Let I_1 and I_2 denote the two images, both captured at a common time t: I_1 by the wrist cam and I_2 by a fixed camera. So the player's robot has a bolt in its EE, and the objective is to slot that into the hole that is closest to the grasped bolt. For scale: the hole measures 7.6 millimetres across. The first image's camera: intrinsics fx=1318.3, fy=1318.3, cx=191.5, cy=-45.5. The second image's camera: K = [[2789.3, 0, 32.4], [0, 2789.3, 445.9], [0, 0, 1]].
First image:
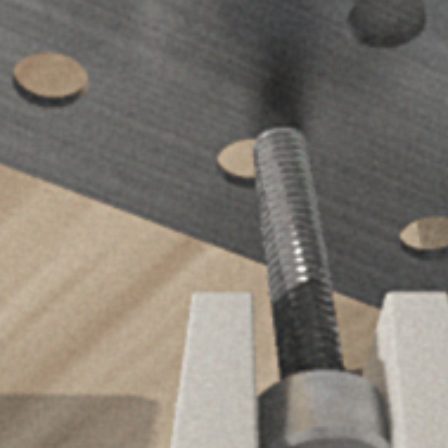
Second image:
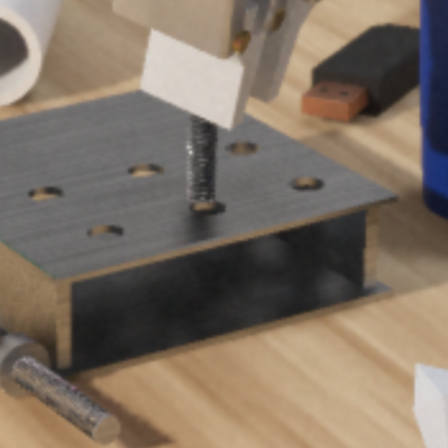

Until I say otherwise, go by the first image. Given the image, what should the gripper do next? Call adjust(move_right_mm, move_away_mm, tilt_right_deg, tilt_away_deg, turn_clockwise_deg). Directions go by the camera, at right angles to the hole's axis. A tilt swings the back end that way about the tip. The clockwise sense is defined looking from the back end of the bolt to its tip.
adjust(-3.0, 2.9, -3, 0, 0)
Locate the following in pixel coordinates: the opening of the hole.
(252, 164)
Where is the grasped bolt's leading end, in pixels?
(280, 145)
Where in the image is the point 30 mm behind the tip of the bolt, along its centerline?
(317, 408)
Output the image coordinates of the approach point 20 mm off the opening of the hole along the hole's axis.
(260, 327)
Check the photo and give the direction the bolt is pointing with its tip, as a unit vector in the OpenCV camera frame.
[-0.05, -0.63, 0.77]
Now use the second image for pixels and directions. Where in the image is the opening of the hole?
(208, 208)
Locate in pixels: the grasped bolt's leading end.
(200, 199)
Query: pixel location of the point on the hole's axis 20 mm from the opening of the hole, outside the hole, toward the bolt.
(209, 113)
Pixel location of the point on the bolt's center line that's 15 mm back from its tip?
(202, 127)
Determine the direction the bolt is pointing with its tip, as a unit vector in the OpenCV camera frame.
[-0.01, 0.91, 0.42]
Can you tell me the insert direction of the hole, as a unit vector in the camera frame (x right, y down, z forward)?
[0.02, 0.89, 0.46]
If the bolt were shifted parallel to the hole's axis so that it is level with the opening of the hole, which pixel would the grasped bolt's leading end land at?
(200, 200)
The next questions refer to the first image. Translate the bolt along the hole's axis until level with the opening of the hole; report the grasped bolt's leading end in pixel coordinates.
(280, 143)
